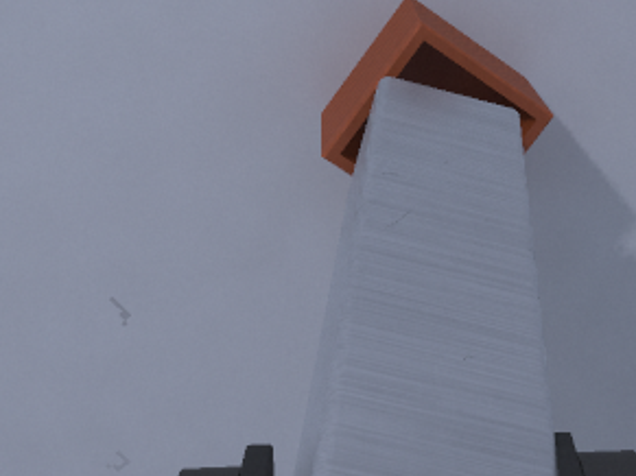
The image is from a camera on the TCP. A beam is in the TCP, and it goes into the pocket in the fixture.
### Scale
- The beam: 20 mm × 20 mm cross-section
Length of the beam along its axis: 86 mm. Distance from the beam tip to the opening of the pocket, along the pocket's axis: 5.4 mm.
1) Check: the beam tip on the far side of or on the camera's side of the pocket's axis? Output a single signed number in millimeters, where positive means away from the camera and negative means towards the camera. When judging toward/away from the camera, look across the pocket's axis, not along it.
0.4

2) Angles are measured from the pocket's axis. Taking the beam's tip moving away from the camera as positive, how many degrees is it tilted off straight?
-7°

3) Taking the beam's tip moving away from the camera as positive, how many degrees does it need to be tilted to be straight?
7°

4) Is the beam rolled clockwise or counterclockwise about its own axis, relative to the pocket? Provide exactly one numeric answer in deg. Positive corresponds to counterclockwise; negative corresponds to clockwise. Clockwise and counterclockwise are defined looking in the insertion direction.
21

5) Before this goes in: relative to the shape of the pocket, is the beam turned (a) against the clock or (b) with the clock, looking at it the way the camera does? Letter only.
a

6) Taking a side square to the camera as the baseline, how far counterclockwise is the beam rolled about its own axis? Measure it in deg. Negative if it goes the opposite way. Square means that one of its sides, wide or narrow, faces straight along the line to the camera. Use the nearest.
-13

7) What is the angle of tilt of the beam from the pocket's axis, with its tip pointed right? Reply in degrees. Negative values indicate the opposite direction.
10

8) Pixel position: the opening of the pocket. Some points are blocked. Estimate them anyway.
[439, 136]

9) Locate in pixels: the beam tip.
[432, 155]

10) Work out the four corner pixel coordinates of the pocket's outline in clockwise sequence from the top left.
[423, 40], [537, 119], [453, 228], [339, 154]

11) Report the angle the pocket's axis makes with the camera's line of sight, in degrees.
19 degrees

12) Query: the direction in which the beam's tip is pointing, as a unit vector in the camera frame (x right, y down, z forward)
[0.02, -0.43, 0.90]

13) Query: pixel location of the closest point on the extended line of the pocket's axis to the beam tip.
[443, 148]

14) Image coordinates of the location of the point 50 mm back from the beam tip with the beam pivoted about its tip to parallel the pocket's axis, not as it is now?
[486, 321]

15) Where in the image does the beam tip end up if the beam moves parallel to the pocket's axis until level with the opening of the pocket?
[428, 143]
